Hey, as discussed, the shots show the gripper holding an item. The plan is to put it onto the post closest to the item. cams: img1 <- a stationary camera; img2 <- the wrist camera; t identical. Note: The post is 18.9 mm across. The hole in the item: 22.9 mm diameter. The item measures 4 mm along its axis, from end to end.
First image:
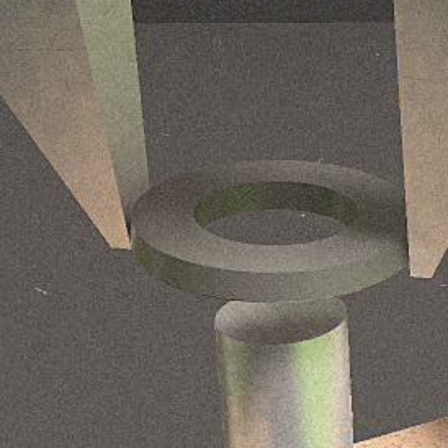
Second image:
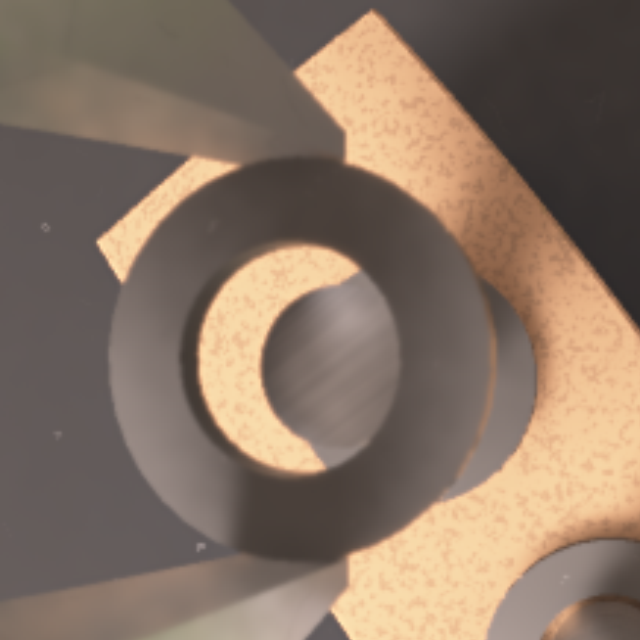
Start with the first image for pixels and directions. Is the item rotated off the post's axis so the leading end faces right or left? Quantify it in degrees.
Left, 4°
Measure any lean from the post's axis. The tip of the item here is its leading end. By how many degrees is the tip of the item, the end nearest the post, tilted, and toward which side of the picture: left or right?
4° to the left
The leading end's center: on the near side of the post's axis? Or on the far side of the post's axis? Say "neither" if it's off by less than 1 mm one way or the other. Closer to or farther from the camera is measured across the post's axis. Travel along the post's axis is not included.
neither
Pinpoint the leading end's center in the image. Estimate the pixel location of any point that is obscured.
[276, 241]
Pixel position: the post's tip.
[281, 314]
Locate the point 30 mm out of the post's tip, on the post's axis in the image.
[268, 117]
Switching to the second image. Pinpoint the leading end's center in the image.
[300, 359]
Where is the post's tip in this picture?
[336, 365]
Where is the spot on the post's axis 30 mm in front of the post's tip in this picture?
[227, 344]
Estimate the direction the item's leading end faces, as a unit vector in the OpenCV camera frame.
[0.32, -0.02, 0.95]
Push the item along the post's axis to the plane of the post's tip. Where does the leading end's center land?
[333, 365]
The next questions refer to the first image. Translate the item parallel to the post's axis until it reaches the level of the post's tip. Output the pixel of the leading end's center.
[280, 315]
